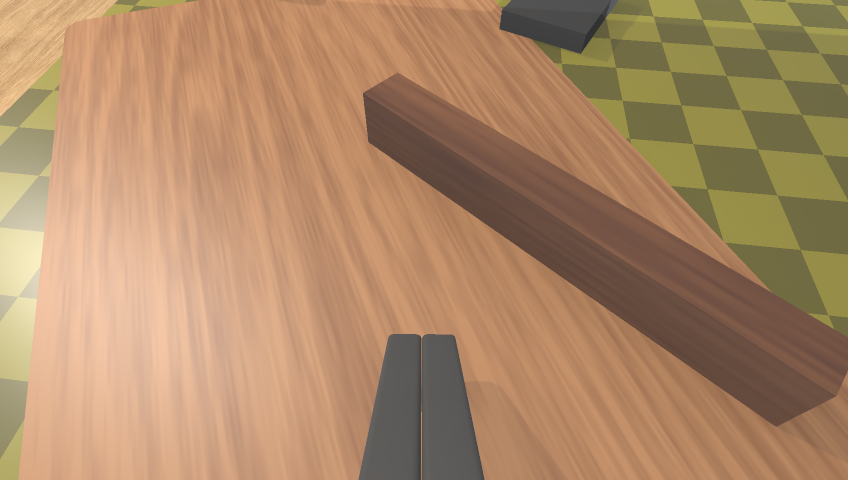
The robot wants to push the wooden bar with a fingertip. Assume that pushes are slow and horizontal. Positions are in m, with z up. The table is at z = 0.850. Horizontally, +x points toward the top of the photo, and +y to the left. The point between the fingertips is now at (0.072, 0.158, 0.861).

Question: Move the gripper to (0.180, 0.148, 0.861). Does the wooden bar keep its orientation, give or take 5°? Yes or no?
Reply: No

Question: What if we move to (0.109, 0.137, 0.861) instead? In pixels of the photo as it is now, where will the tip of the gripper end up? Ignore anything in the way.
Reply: (478, 256)

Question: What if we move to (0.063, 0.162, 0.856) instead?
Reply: (407, 381)

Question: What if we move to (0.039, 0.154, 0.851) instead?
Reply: (434, 464)
